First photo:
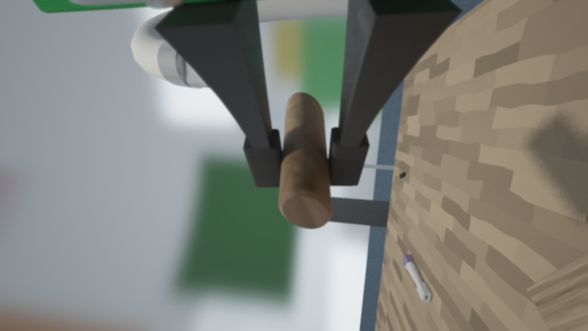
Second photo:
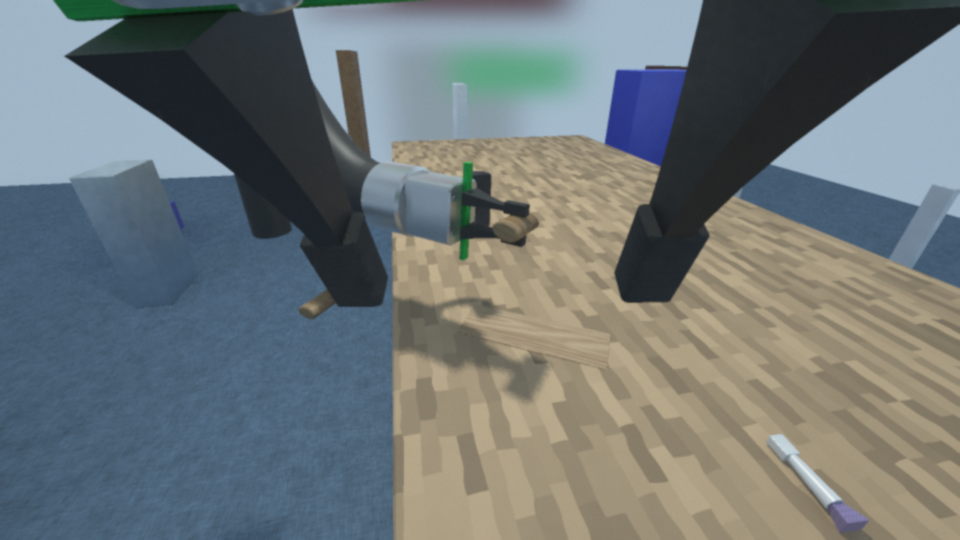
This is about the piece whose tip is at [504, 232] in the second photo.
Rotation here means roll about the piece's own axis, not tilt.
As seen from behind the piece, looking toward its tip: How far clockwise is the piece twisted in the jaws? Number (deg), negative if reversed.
-13
